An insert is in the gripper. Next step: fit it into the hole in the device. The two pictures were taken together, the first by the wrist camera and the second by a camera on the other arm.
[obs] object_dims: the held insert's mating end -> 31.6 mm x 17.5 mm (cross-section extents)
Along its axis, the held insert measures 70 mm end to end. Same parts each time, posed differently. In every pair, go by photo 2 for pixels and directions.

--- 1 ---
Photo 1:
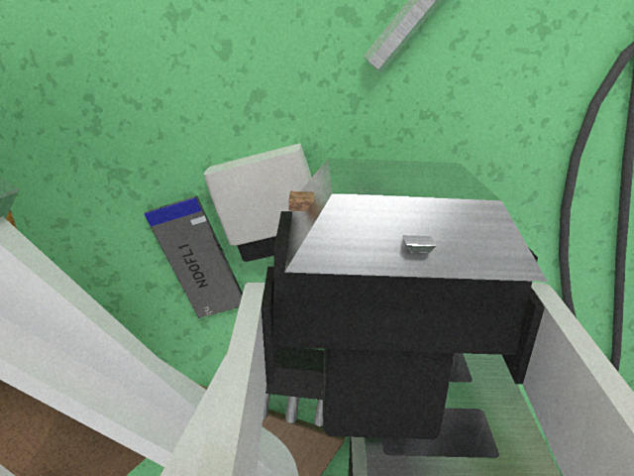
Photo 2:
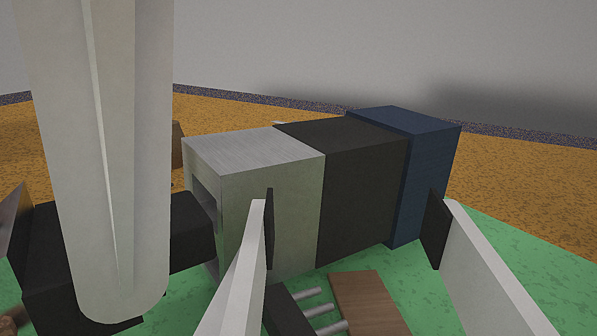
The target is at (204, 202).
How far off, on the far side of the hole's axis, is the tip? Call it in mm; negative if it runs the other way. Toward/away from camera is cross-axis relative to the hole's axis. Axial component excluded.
-15.6

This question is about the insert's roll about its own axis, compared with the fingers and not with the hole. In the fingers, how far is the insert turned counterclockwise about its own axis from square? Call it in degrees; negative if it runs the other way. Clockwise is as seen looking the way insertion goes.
0
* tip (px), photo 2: (202, 221)
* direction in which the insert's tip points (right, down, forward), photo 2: [0.85, -0.23, 0.48]

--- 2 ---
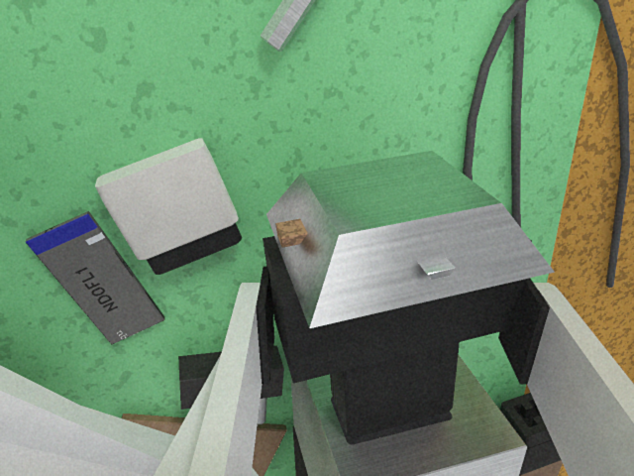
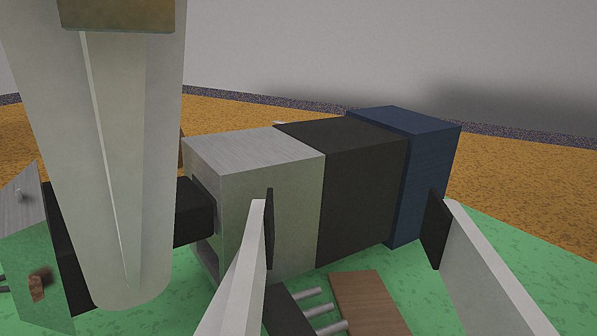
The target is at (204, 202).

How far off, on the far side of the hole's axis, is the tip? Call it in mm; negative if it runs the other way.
0.0

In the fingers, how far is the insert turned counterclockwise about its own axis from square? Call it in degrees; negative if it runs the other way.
+15
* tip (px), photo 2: (199, 203)
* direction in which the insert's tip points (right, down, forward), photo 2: [0.80, -0.19, 0.57]
